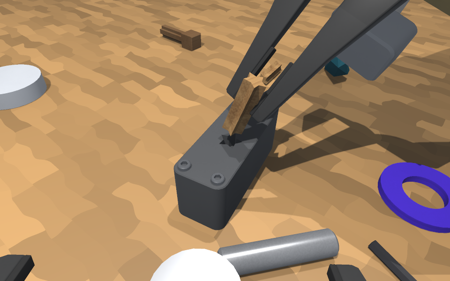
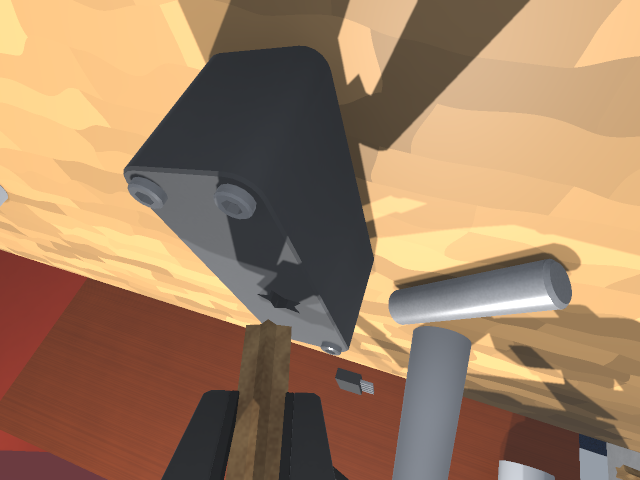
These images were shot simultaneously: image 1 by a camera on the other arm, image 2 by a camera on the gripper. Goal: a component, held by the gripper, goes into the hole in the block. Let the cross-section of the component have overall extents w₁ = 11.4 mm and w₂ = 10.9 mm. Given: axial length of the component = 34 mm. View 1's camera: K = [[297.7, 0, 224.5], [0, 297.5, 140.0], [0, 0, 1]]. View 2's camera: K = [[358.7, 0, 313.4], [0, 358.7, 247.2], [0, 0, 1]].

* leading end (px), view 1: x=232, y=128
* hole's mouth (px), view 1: x=230, y=140
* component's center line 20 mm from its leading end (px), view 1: x=244, y=102
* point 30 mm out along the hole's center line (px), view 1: x=232, y=94
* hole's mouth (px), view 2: x=280, y=302
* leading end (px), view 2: x=269, y=328
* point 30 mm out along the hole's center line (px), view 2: x=233, y=419
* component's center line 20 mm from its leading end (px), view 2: x=261, y=413
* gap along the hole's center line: 8.0 mm
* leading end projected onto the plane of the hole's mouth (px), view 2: x=280, y=300
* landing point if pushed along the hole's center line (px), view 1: x=231, y=139

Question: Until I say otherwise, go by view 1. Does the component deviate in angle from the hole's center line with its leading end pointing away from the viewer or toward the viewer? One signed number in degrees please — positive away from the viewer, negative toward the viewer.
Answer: +8

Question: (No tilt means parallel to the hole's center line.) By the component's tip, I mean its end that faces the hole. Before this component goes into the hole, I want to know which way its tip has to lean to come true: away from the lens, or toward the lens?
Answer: Toward the lens

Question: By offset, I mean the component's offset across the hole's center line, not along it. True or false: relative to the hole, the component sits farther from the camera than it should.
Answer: True

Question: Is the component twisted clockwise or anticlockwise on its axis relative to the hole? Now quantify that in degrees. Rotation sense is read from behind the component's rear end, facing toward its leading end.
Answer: 17° clockwise

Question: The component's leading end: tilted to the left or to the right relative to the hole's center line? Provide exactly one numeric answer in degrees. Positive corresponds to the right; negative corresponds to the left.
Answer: -16

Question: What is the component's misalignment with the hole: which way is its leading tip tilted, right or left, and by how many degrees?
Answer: Left, 16 degrees

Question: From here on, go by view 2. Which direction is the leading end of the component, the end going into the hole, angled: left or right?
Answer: left
